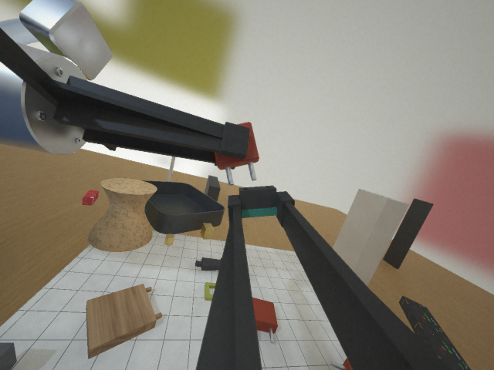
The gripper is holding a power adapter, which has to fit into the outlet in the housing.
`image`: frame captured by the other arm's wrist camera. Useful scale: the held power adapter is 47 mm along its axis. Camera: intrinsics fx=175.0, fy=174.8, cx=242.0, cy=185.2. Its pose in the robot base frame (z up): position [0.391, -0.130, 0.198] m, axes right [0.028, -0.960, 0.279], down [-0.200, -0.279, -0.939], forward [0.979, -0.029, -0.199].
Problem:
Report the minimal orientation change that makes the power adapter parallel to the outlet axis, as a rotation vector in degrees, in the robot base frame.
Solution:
[10, -16, 6]

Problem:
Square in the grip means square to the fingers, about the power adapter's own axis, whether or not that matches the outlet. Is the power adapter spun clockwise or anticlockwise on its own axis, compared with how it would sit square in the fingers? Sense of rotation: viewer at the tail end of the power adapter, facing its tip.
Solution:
clockwise

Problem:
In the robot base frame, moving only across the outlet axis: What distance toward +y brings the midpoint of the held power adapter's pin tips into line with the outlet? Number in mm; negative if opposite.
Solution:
-11

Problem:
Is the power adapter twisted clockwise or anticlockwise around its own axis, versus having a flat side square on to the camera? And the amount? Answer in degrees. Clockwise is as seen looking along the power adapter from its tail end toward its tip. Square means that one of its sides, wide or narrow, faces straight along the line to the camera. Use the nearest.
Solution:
0°

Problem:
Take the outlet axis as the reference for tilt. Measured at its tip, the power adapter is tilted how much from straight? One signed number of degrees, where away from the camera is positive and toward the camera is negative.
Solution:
-17°

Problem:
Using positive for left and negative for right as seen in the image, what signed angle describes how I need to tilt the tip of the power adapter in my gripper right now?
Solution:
9°

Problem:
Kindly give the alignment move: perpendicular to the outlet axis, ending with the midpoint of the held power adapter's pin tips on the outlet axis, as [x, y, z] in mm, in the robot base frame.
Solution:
[4.7, -11.0, 3.9]

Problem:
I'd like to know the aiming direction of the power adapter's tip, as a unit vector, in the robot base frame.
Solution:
[-0.29, -0.47, -0.83]

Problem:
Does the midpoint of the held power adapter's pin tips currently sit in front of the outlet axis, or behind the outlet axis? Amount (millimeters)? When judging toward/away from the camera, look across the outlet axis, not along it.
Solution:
Can't tell exactly from this view: somewhere between 7 mm in front and 10 mm behind. I'd look again from closer, or from another side.

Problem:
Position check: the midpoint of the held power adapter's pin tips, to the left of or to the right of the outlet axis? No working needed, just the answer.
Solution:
left
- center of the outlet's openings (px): (257, 187)
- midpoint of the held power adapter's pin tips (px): (242, 182)
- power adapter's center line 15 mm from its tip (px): (238, 165)
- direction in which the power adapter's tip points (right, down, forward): [0.21, 0.97, -0.11]
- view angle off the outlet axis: 78°
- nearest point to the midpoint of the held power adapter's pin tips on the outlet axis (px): (256, 181)
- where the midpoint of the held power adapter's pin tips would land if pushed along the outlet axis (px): (243, 189)
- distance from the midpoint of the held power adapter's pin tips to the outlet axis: 13 mm
